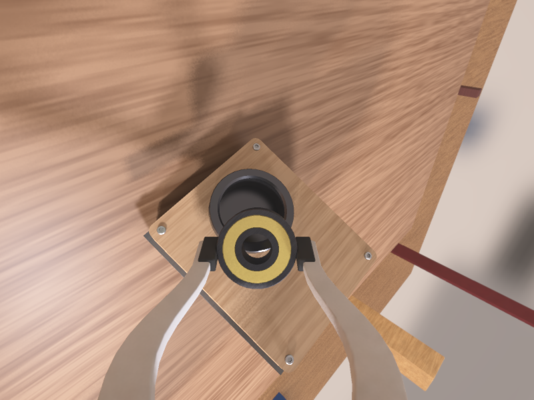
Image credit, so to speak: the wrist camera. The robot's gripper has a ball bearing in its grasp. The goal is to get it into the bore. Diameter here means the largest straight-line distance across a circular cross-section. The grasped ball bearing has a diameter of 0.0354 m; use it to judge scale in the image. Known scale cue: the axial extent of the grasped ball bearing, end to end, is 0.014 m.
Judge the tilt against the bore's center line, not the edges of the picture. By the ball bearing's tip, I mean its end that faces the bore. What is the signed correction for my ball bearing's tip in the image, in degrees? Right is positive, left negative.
-12°

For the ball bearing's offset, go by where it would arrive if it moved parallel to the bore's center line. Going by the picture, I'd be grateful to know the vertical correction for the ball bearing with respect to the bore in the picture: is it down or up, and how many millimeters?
Up, 20.5 mm

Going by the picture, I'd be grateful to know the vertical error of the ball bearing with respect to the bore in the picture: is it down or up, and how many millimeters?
Down, 20.5 mm

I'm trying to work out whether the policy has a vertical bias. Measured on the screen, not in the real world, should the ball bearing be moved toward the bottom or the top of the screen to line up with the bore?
Top

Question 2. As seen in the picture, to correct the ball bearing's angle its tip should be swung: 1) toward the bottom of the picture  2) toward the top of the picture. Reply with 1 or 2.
1

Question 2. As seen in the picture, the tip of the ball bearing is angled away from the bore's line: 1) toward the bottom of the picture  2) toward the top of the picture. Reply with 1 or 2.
2
